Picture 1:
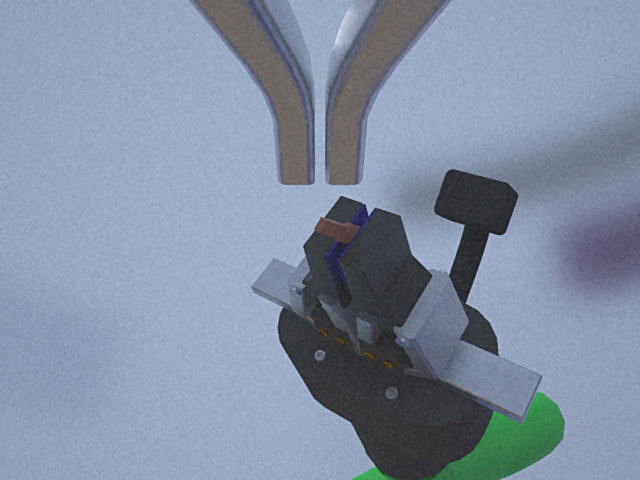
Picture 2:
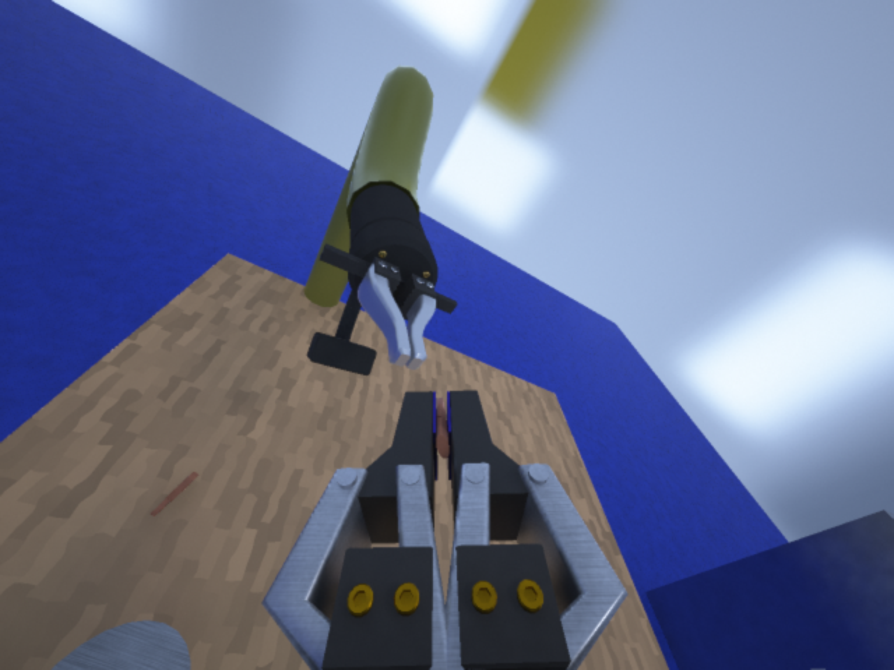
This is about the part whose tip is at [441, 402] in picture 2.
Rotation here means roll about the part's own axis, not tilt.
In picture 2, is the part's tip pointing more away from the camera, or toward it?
away
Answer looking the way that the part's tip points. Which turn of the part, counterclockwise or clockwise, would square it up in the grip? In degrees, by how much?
clockwise, 13°
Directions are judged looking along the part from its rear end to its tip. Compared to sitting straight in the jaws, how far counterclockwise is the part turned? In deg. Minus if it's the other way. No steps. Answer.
13
